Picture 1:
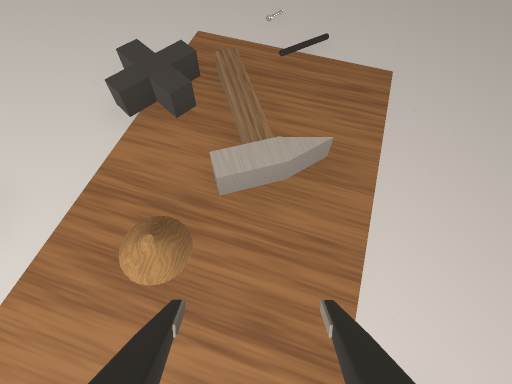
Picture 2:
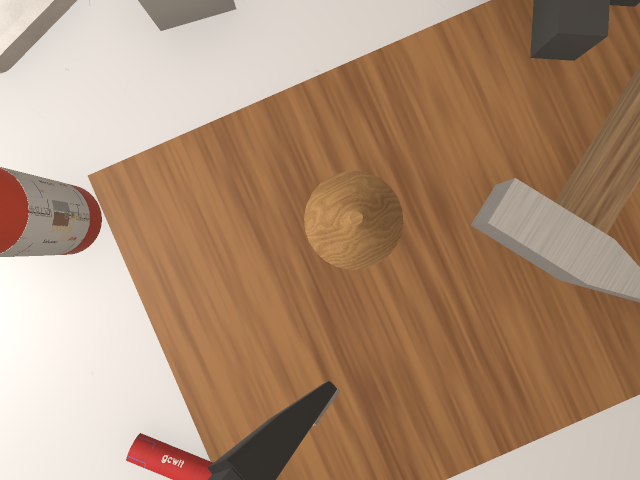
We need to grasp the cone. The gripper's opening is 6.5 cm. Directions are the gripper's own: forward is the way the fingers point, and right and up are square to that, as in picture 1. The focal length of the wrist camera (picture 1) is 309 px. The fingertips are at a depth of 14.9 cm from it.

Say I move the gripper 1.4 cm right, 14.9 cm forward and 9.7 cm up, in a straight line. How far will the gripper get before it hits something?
All the way

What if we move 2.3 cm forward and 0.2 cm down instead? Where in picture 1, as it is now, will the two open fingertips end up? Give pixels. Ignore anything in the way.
[194, 282] and [311, 283]

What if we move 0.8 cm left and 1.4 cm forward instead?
[176, 288] and [299, 289]

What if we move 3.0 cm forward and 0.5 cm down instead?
[197, 280] and [309, 280]

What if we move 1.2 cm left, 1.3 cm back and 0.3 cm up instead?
[152, 316] and [300, 316]

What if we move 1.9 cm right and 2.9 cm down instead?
[226, 355] and [354, 355]

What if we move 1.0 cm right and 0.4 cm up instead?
[206, 296] and [342, 297]

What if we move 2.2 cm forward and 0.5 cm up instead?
[194, 271] and [312, 271]

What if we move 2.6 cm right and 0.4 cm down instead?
[239, 311] and [372, 312]
